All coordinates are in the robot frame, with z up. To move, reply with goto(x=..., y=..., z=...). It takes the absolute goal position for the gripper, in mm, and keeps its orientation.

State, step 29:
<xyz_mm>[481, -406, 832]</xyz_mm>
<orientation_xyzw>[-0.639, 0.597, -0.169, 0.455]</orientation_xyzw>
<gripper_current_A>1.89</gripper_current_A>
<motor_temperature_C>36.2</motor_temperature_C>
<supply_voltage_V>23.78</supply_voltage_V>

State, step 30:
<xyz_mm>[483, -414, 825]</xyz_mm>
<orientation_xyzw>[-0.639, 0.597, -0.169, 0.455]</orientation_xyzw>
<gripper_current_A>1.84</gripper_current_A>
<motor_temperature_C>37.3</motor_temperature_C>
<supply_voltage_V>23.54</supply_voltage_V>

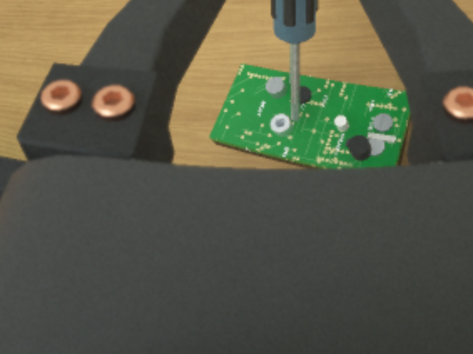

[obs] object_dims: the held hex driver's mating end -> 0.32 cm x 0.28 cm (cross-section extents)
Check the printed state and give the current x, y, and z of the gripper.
[483, -414, 825]
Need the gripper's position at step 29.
[481, -406, 832]
